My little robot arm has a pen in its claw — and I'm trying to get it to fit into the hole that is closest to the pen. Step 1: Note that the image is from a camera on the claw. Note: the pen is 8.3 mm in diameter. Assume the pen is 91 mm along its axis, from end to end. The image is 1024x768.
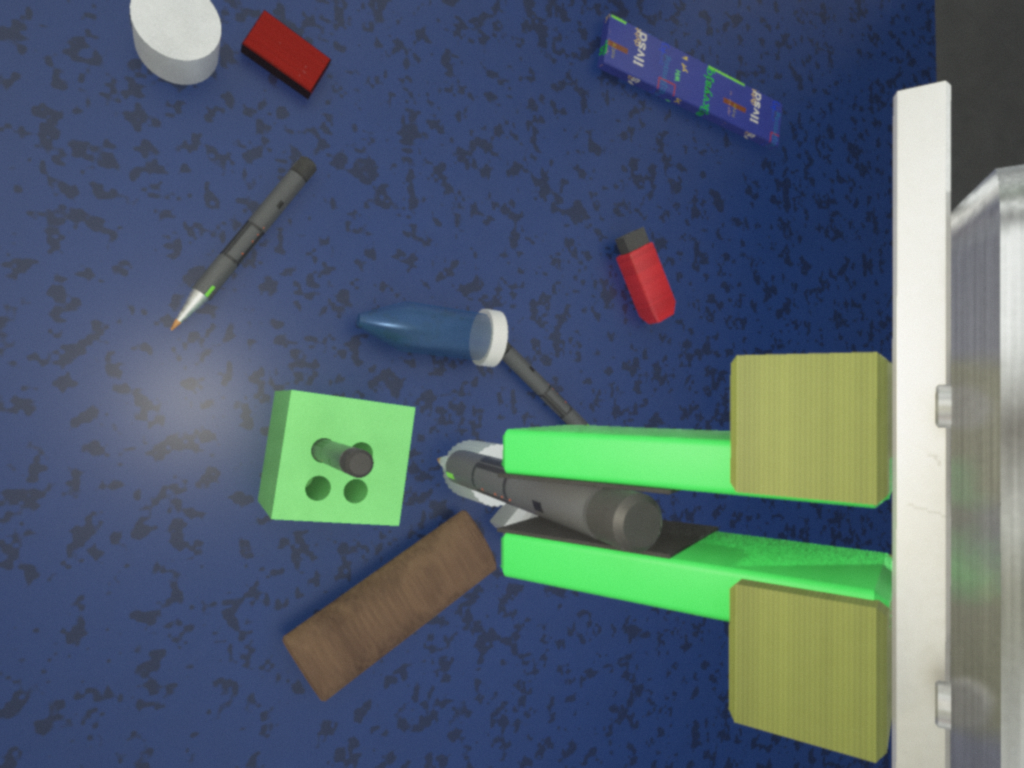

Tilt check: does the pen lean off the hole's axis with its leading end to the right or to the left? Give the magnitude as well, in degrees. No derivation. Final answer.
3 deg right
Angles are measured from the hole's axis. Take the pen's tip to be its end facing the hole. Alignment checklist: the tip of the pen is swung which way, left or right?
right
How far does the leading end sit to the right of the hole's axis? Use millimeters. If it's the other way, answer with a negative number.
1.3
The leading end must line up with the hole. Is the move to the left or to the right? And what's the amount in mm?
1.3 mm left
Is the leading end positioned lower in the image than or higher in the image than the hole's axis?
higher
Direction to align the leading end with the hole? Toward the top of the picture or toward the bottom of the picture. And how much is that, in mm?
4.6 mm down
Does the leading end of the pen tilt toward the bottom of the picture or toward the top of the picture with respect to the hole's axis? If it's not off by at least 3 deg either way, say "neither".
neither
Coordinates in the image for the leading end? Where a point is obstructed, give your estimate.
x=438, y=459
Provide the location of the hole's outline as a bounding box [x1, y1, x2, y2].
[348, 442, 373, 466]
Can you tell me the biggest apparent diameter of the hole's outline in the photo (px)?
25
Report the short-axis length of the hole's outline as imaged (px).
24
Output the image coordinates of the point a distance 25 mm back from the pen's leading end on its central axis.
x=472, y=470
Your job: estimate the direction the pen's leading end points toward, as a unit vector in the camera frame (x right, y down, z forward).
[-0.42, 0.01, 0.91]
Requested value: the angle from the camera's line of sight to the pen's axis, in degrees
19
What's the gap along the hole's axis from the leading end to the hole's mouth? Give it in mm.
Hard to tell when looking along the axis: about 67 to 92 mm. A side view would help.
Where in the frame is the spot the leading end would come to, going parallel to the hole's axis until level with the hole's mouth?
x=364, y=441
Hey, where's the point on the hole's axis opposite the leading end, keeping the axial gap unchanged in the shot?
x=434, y=477
